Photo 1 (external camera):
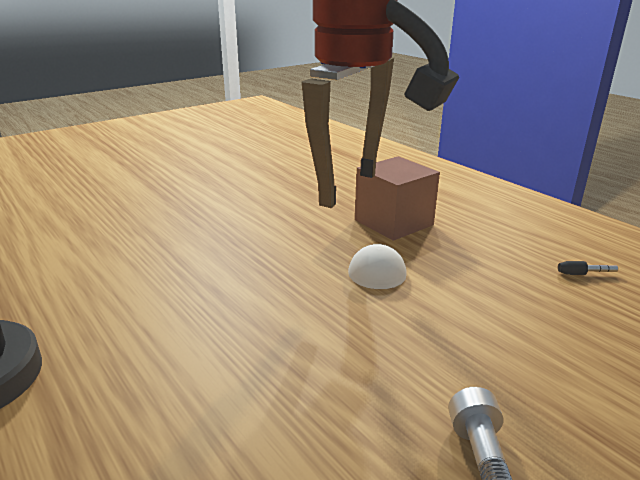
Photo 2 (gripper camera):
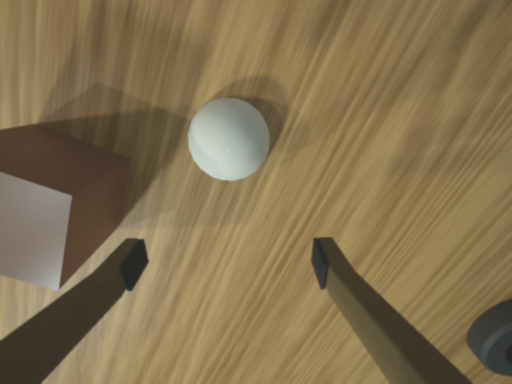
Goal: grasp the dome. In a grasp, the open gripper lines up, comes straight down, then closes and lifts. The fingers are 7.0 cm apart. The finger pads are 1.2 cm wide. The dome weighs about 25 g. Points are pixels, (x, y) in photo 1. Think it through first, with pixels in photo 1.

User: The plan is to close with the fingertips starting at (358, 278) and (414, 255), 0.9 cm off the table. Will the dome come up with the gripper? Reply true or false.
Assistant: Way in: clear.
The fingers overlap it by 1.9 cm from their tips.
Width at the pads: 5.0 cm
Once gripped, the pads press on it about 20° from head-on.
Weight: about 25 g
Center of mass: (377, 263), 0.7 cm horizontally from the middle of where it's gripped
The pads can hold that.
Answer: true
